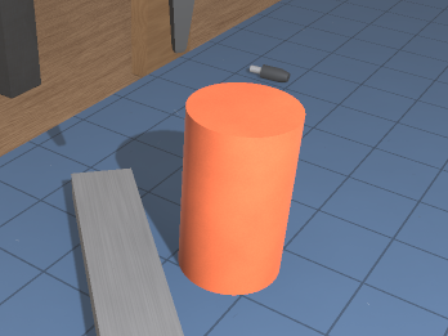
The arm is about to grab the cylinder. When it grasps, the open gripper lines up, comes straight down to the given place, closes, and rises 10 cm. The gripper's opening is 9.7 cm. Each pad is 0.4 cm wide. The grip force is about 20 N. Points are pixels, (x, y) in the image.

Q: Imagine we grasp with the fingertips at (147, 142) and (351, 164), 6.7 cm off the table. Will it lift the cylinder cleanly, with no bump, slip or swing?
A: Yes.
